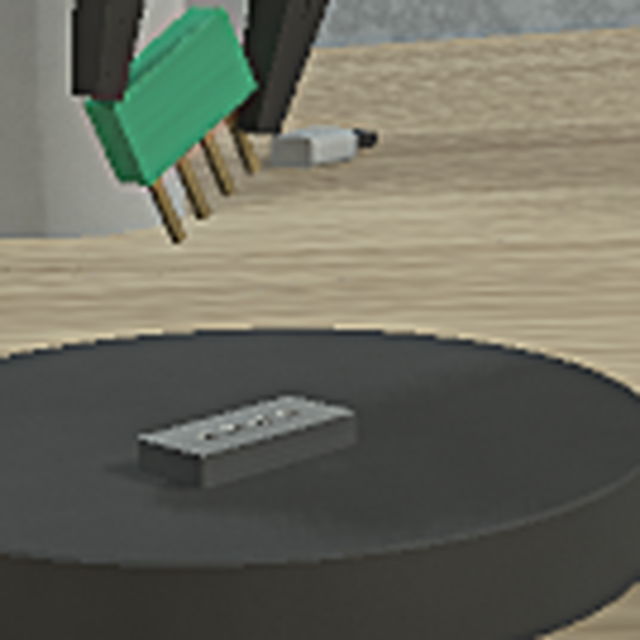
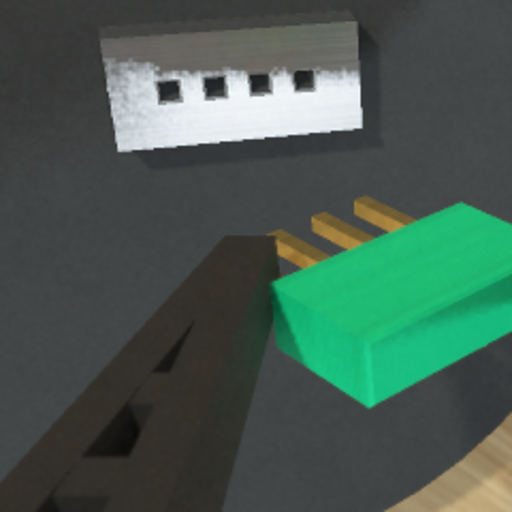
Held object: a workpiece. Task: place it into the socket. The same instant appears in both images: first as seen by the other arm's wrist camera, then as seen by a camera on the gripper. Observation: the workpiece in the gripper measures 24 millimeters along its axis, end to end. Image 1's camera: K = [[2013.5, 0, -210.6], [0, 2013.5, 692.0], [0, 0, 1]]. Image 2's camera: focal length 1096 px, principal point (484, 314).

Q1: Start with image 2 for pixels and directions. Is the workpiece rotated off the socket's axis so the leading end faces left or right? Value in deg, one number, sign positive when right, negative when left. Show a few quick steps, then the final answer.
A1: Leading end at (296, 230)
20 mm back along its center line: (441, 307)
If it were straight, that would be at (335, 341)
The difference has a component of 112.4 px right
At about 12.38 px/mm, that's 112.4 / 12.38 = 9.1 mm
Its tail end leans asin(9.1 / 20) = 27° that way, so its leading end points left
So: -27
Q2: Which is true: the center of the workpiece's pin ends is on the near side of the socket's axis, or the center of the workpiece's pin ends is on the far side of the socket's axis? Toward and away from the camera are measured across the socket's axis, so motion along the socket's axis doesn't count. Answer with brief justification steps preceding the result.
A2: Image 2: leading end at (296, 230), socket at (238, 86)
Image 1: leading end at (217, 205), socket at (247, 424)
Let g be the gap along the axis, d the offset away from image 2's camera, and s the offset to the right in image 2
s ≈ 0.9 mm
In image 2 it looks 14.0 mm out along the axis: 0.34 g + 0.94 d - 0.01 s = 14.0
In image 1 it looks 29.5 mm out along the axis: 0.96 g + 0.15 d - 0.22 s = 29.5
Solving: g = 30.3 mm, d = 3.9 mm
So: far side
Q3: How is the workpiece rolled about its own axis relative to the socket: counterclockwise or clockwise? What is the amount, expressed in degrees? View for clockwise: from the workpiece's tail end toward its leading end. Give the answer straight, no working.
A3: 1 degree counterclockwise
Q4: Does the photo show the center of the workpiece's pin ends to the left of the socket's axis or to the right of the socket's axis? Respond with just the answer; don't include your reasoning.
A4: right
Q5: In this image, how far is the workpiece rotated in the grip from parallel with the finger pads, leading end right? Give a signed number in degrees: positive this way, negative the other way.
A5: -45
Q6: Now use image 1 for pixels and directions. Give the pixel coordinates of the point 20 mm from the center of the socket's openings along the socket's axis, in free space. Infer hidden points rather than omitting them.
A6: (246, 281)
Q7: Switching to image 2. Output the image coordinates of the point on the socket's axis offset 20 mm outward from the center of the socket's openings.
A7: (260, 153)
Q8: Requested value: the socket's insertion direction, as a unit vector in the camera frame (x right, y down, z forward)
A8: [-0.29, -0.50, 0.81]
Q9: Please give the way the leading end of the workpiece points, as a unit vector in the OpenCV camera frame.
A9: [-0.70, -0.37, 0.61]
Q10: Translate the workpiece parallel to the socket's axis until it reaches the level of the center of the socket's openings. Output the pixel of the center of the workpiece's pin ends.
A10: (256, 115)
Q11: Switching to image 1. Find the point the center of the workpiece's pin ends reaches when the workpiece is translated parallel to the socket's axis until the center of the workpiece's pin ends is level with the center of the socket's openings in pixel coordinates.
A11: (219, 422)
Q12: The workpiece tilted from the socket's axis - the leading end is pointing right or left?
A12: right
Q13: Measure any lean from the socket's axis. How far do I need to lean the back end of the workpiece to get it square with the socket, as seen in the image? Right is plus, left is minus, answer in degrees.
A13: 19°
